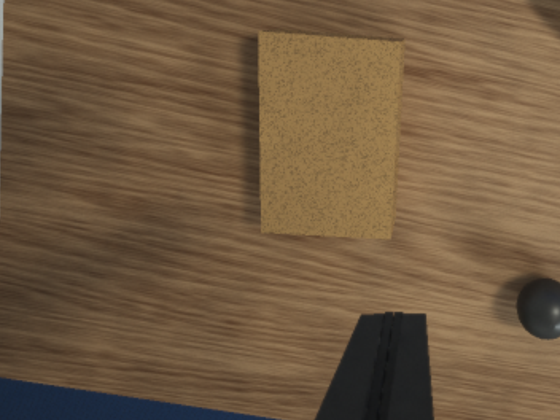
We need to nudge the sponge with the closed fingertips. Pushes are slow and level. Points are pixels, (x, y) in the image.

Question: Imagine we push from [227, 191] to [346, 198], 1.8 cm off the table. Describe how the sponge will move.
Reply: It slides, and turns counterclockwise by about 35° (seen from above).
